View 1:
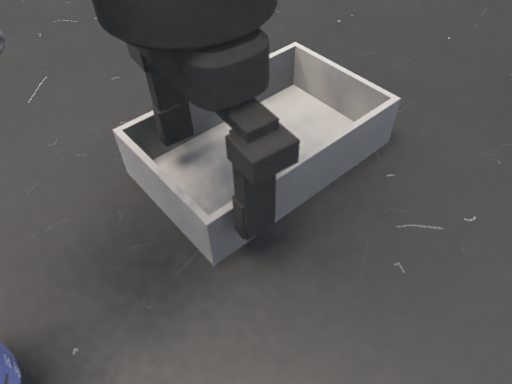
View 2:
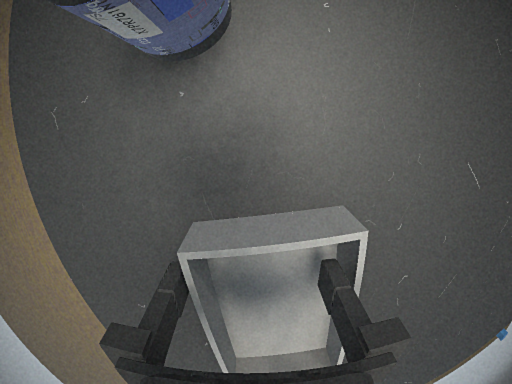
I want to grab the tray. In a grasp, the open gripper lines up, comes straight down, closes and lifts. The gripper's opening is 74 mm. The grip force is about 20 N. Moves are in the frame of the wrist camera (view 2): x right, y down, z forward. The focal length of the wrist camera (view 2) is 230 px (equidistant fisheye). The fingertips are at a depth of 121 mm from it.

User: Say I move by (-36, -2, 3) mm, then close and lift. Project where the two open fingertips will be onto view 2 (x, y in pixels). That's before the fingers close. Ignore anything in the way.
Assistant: (135, 264) and (254, 269)

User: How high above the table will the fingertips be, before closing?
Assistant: 18 mm

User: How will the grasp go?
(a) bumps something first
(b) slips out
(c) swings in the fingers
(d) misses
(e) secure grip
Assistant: e
